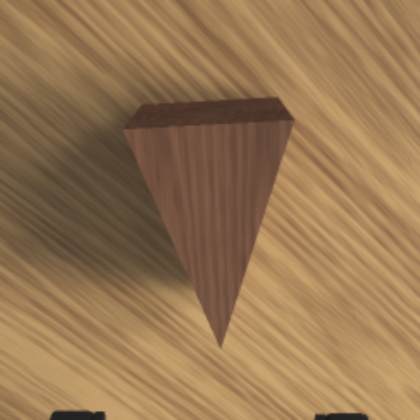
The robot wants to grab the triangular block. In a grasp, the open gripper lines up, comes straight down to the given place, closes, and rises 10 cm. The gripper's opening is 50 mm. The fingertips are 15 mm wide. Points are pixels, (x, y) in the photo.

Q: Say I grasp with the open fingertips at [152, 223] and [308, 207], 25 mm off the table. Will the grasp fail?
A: No
